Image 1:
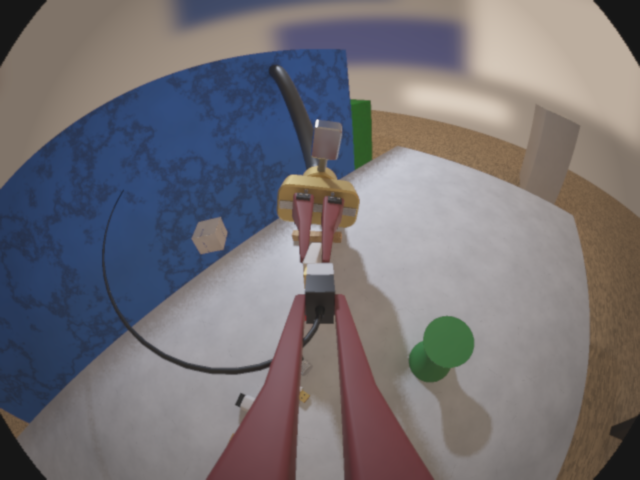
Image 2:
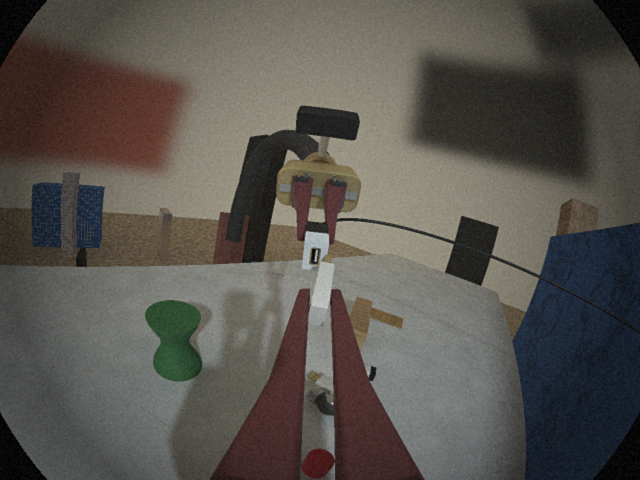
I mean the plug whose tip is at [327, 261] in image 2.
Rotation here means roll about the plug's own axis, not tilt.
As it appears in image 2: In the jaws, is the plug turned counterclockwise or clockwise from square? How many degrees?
Clockwise, 9°
